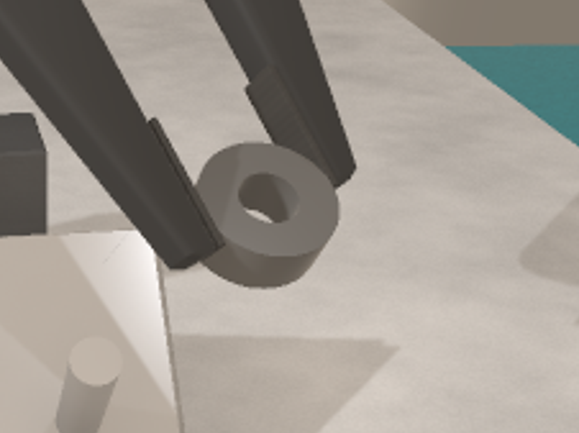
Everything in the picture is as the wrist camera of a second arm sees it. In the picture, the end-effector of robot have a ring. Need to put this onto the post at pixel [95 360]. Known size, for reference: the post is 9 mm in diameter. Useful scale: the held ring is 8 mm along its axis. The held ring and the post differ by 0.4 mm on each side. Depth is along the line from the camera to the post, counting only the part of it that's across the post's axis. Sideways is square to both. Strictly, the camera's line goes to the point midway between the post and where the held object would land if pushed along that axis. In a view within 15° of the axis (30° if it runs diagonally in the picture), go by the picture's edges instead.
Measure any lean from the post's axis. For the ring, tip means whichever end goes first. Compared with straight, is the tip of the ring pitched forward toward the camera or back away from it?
The tip is pitched forward toward the camera.
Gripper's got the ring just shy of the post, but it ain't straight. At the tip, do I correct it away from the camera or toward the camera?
Away
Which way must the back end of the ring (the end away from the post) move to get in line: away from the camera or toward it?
Toward it
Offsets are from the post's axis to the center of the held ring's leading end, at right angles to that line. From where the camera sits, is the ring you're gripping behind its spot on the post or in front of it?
Behind
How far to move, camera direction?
26.0 mm toward the camera.
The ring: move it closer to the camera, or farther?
Closer
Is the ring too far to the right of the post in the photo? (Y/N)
Y
